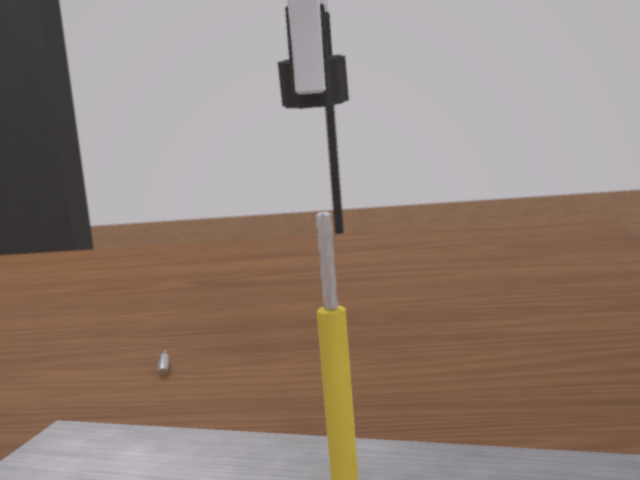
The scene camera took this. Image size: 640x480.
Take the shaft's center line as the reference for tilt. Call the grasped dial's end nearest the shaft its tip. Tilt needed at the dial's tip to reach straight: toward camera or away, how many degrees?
Toward, 5°
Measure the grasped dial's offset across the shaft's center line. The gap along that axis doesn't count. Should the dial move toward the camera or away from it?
away
